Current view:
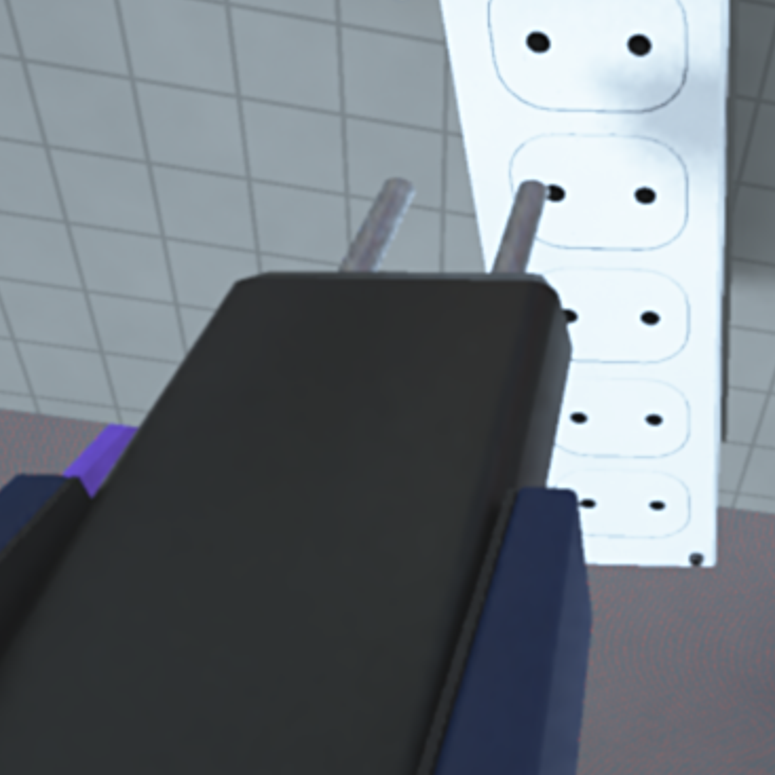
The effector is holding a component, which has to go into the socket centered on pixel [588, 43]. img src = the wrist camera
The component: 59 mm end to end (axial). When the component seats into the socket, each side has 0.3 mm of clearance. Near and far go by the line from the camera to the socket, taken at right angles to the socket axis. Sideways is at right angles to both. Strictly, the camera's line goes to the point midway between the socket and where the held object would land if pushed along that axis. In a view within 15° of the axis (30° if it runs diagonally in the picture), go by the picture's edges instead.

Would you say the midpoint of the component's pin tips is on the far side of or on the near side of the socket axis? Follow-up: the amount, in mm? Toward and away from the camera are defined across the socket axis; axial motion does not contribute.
Far side, 11 mm
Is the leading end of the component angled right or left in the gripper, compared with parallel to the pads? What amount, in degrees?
Left, 1°
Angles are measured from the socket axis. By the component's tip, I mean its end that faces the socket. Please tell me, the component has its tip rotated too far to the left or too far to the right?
Too far to the left.
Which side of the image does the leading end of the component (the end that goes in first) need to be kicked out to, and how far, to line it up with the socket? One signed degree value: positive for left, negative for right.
-8°
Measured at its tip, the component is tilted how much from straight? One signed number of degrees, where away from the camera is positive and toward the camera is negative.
-11°
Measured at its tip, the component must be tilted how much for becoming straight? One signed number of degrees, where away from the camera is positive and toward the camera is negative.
+11°
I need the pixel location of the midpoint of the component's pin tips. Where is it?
(467, 185)
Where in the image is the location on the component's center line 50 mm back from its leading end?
(272, 670)
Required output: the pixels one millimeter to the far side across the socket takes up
4.7
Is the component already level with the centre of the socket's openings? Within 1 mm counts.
No
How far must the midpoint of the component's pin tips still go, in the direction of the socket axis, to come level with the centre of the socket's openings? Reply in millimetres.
35 mm
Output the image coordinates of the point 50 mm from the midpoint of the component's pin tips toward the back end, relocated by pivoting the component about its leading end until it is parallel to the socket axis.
(200, 610)
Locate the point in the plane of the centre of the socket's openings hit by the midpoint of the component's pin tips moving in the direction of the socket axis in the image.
(537, 74)
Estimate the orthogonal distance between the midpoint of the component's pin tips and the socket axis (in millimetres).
12 mm
